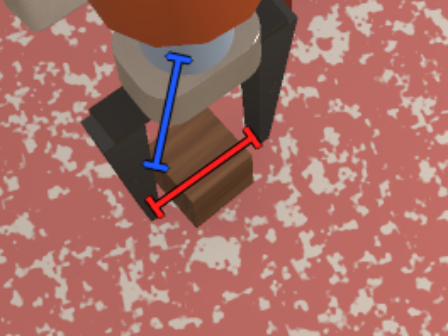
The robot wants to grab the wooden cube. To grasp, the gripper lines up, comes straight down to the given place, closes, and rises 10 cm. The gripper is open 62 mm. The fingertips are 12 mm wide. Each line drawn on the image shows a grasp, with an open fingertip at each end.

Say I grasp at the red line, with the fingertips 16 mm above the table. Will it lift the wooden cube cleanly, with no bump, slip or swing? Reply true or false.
true
